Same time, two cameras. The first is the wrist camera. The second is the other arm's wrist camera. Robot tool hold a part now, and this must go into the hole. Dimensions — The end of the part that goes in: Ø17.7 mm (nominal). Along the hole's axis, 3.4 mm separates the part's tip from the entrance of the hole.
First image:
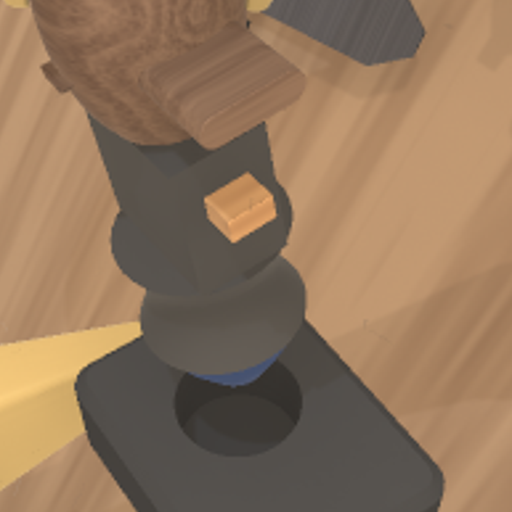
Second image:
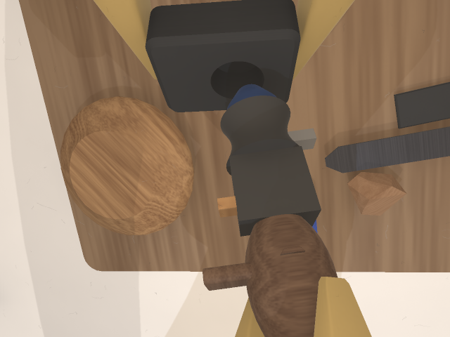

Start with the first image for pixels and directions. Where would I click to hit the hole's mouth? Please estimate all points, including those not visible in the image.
[237, 401]
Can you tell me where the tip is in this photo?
[236, 361]
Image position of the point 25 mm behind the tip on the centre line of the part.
[205, 244]
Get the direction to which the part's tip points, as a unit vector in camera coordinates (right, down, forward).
[0.21, 0.58, 0.79]
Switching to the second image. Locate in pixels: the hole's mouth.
[237, 81]
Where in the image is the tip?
[249, 93]
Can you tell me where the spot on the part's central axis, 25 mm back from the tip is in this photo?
[262, 152]
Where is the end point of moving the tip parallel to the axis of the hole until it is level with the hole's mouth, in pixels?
[248, 86]
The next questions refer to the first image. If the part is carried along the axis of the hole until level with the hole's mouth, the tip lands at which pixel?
[237, 374]
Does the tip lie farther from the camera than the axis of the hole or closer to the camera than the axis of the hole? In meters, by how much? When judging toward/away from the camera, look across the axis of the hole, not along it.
0.0047 m farther
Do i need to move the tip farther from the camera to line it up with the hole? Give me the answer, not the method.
no
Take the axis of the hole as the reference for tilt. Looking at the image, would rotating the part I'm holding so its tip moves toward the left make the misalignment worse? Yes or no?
No
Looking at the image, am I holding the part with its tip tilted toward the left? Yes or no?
No
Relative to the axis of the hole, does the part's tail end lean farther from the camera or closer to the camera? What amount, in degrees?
3° farther
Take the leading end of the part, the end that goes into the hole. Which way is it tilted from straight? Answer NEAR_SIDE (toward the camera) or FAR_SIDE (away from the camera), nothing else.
NEAR_SIDE
